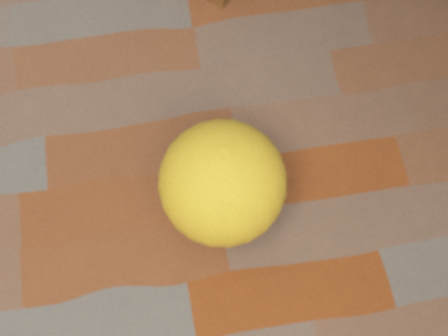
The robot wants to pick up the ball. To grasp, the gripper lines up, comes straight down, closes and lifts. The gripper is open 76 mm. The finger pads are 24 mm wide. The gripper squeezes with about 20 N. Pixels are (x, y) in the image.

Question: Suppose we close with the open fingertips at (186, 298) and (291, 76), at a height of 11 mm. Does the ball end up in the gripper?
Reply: Yes.
